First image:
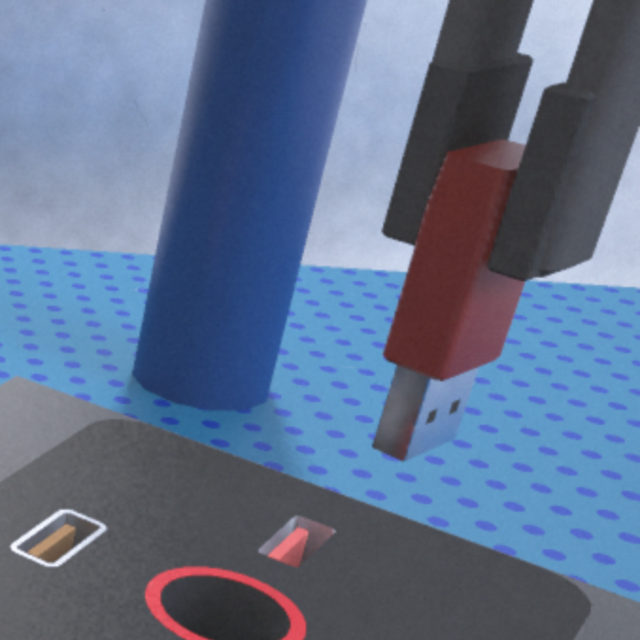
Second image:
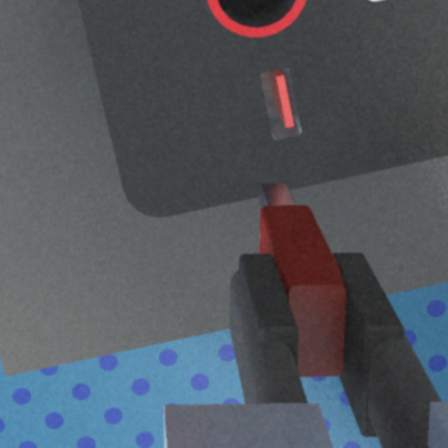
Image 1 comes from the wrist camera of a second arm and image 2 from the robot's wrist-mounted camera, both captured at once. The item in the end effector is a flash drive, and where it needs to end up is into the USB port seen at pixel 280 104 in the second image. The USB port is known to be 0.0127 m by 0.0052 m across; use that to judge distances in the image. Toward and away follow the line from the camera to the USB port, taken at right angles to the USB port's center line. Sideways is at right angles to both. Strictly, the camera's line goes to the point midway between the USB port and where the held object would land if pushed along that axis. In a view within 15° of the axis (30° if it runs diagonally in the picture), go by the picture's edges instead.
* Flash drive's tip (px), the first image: [413, 444]
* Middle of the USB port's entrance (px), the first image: [297, 540]
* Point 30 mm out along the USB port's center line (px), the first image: [355, 322]
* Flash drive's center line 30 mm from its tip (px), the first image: [484, 221]
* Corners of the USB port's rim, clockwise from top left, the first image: [256, 551], [296, 514], [336, 530], [297, 568]
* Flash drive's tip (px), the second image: [272, 216]
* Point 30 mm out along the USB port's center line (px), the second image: [315, 161]
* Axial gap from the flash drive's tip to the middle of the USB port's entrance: 10.5 mm
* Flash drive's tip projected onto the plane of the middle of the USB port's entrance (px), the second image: [263, 193]
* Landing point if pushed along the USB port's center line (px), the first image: [391, 514]
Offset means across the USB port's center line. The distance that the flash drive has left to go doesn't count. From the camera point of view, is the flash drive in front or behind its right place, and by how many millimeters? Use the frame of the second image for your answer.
Behind, 13.7 mm
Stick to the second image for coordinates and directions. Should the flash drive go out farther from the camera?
No
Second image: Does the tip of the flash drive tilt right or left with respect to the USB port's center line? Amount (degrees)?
Right, 1 degree
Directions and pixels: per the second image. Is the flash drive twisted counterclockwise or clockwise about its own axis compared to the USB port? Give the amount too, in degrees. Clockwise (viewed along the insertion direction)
Clockwise, 12 degrees
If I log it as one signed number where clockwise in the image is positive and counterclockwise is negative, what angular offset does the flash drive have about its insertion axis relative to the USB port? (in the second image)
12°
